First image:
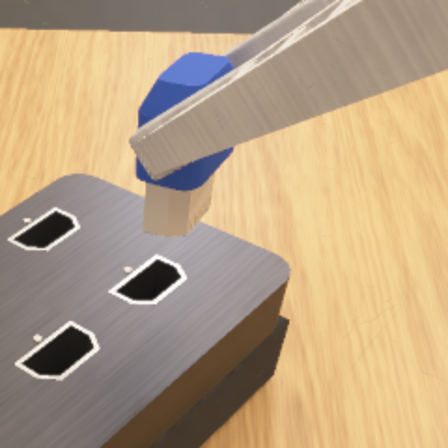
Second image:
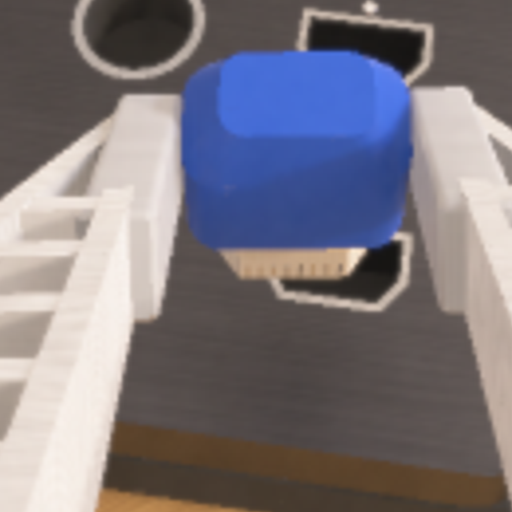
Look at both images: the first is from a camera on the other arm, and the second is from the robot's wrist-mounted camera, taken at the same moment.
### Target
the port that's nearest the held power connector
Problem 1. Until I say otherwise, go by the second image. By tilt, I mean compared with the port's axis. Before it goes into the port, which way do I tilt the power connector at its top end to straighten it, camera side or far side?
Camera side

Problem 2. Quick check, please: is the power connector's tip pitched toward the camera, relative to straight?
Yes

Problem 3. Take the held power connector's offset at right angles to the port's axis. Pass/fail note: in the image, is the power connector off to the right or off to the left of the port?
Off to the left

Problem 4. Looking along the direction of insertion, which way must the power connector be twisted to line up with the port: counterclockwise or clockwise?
clockwise

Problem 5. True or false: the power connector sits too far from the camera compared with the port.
False

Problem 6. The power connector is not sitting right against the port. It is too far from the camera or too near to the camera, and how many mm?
Too near to the camera, by 7 mm.

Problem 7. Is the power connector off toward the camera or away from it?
toward
